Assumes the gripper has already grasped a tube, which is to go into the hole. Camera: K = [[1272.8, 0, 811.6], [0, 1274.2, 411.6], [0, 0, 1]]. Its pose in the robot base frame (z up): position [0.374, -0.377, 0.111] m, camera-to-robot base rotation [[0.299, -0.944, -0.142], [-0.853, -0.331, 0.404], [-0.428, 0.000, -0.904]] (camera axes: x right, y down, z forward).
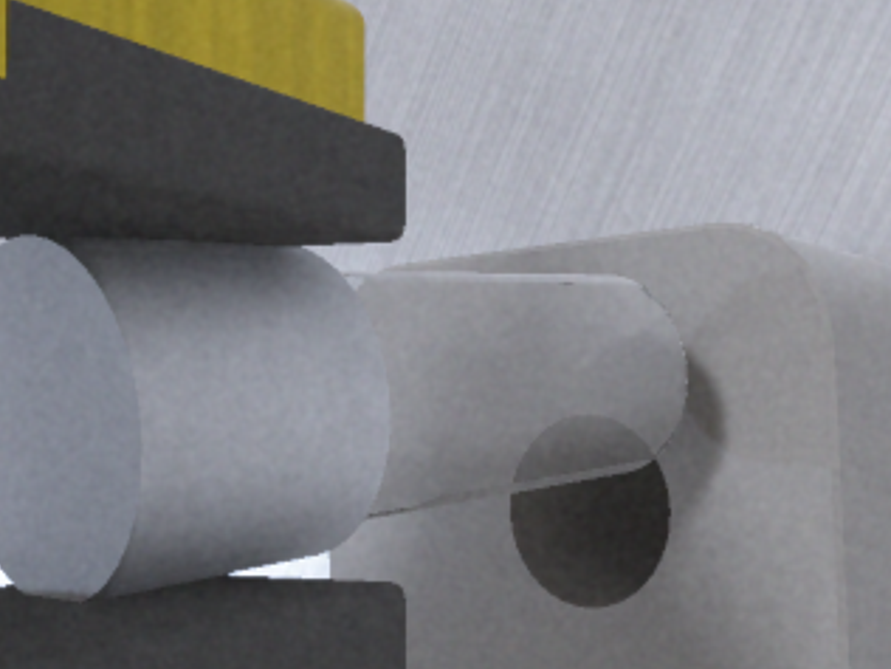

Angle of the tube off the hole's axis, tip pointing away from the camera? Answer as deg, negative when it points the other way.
-7
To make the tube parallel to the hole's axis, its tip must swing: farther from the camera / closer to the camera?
Farther
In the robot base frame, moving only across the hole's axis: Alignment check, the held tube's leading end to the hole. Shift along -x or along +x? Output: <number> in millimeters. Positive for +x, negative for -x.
-12.6
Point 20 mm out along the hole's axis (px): (411, 532)
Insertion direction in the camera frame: [0.43, 0.00, 0.90]
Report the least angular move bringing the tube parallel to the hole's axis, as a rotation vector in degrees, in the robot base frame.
[5, 7, 0]
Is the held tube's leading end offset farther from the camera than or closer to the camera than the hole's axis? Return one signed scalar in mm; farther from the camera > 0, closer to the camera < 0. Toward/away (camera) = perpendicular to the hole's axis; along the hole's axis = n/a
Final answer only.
-7.7
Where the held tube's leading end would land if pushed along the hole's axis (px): (663, 376)
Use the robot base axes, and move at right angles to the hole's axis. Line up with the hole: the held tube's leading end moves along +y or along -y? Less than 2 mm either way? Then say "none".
+y
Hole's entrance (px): (587, 511)
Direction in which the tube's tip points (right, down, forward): [0.54, -0.08, 0.84]
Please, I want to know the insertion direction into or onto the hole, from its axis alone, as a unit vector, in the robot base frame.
[0.00, 0.00, -1.00]
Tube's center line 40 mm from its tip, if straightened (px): (117, 349)
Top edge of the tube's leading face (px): (609, 285)
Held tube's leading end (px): (617, 373)
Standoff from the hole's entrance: 6.4 mm
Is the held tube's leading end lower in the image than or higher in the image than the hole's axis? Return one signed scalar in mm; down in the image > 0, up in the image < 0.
-10.5
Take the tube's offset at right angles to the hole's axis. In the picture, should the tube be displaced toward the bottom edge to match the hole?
Yes
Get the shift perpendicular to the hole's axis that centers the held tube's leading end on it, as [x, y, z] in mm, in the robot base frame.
[-12.6, 3.2, 0.0]
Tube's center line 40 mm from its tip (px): (55, 421)
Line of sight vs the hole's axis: 36°
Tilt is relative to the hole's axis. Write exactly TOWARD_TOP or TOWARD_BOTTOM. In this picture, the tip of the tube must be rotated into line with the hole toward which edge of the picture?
TOWARD_BOTTOM
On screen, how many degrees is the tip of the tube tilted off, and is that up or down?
4°, up
